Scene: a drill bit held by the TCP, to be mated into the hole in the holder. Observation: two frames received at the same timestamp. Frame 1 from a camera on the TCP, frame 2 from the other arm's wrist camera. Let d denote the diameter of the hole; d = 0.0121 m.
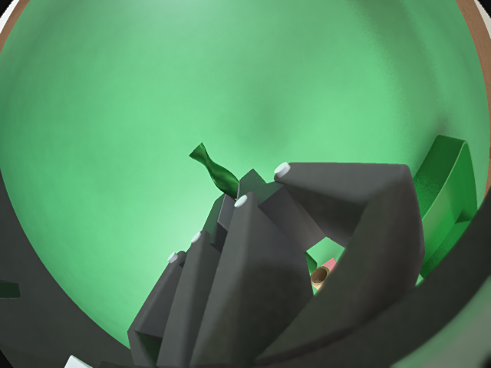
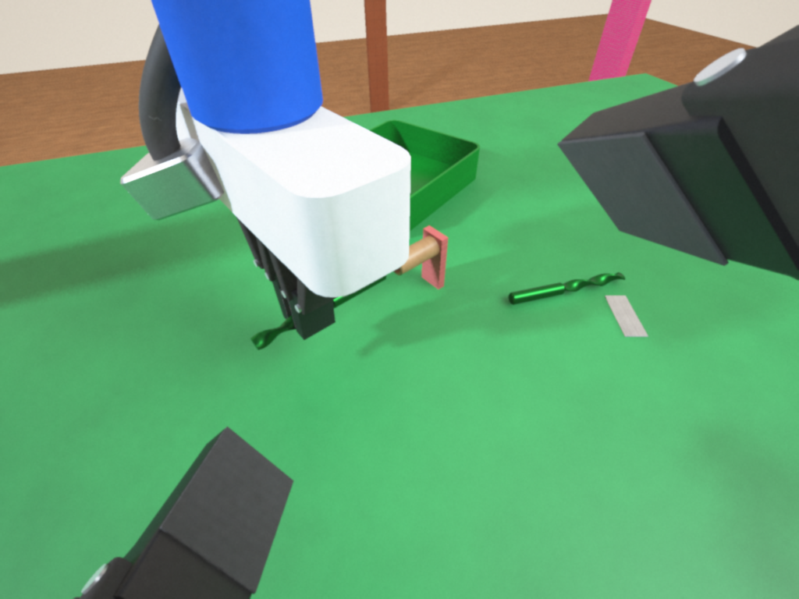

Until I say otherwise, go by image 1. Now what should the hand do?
It's lined up and straight, so slide it straight in.
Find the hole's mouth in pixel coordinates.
(319,275)
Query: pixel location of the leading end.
(311,267)
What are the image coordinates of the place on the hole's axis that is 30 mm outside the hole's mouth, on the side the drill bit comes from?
(296,253)
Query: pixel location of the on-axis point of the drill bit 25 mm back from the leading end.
(290,247)
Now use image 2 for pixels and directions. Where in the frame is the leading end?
(382,273)
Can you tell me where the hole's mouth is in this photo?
(395,265)
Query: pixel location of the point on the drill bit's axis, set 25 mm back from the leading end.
(354,288)
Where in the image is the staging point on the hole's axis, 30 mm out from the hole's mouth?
(362,284)
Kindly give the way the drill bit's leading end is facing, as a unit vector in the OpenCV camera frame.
[0.76, -0.46, 0.45]
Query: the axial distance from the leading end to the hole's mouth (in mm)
11.5
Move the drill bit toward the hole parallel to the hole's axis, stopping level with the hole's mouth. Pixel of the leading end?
(395,266)
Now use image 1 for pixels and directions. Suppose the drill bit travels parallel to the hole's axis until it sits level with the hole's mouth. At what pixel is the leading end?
(319,275)
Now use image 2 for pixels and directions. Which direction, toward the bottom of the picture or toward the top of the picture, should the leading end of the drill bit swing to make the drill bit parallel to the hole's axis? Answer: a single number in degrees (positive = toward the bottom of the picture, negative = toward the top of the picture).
0
